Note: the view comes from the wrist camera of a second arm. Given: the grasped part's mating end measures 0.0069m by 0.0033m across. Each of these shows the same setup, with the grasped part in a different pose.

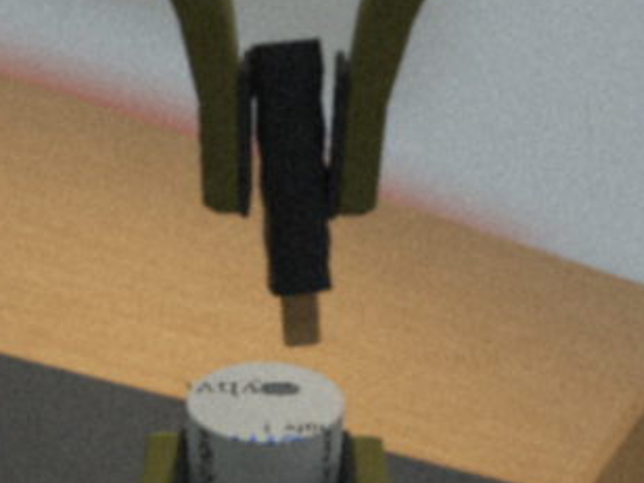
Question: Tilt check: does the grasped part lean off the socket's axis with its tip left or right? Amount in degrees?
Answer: 6° right
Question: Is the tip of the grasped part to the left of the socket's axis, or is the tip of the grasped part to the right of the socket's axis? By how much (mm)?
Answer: 3.8 mm right
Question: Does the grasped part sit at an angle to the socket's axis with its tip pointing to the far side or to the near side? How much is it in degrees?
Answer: 6° to the near side
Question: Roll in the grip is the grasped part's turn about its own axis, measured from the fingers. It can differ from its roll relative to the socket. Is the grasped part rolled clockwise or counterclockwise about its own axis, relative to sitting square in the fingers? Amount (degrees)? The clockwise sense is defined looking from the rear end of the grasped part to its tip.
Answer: 11° counterclockwise
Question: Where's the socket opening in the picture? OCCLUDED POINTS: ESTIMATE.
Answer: [279, 388]
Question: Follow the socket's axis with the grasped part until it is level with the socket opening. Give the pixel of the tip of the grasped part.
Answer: [299, 394]

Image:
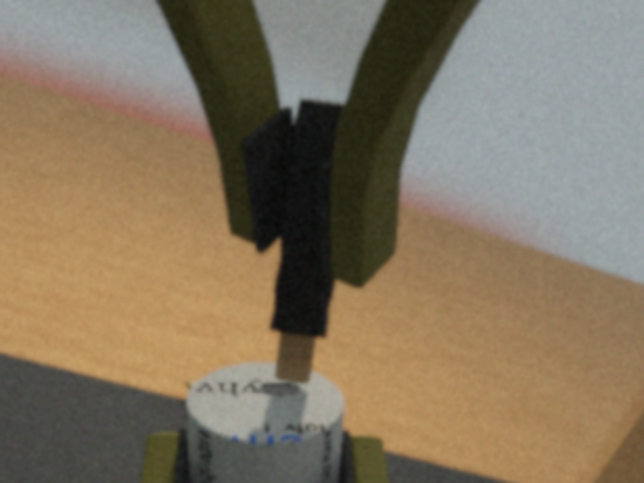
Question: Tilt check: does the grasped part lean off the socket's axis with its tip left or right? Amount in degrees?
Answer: 5° left
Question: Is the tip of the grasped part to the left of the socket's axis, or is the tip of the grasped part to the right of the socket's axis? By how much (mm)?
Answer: 2.2 mm right
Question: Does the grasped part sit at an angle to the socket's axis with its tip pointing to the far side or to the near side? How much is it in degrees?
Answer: 7° to the near side
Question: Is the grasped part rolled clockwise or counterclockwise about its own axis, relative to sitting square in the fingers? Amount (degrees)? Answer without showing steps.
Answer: 28° counterclockwise
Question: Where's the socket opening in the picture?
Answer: [279, 388]
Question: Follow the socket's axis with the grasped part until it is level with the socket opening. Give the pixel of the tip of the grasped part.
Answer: [291, 386]

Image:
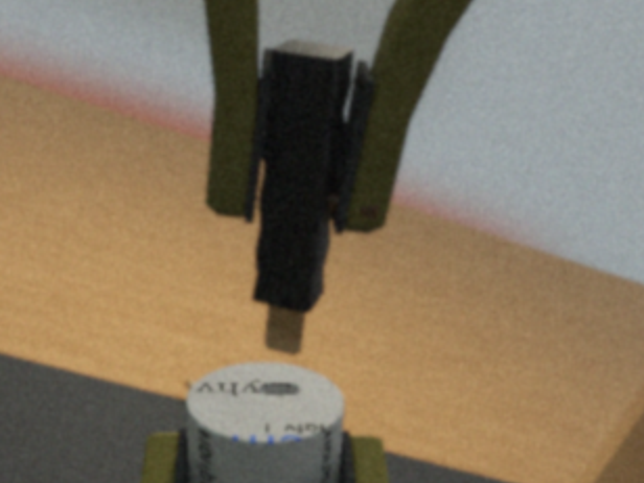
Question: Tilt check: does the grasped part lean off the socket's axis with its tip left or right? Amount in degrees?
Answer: 3° left
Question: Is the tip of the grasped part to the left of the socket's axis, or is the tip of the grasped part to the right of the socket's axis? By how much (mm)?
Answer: 0.2 mm right
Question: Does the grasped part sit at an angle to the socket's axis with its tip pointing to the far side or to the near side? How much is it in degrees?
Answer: 5° to the far side
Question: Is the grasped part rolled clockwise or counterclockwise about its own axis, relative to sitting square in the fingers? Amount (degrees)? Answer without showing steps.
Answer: 20° clockwise
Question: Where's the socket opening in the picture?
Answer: [279, 388]
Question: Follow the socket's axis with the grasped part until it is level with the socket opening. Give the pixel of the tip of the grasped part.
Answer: [280, 398]

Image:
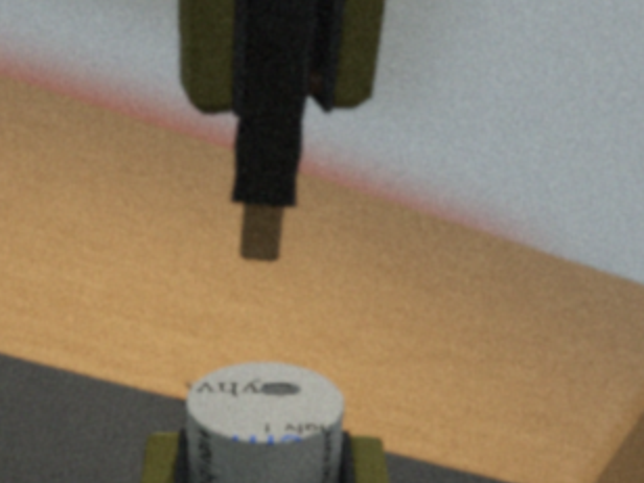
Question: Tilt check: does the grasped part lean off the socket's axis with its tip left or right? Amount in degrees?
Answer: 4° left
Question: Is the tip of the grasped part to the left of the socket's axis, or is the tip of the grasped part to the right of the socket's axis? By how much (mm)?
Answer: 4.2 mm left
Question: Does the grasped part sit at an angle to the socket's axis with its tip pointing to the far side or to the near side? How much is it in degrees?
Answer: 2° to the far side
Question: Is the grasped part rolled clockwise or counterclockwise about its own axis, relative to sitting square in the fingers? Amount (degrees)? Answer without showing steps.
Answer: 16° clockwise
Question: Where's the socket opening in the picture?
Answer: [279, 388]
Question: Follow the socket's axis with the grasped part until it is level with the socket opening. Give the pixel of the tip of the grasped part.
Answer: [257, 392]
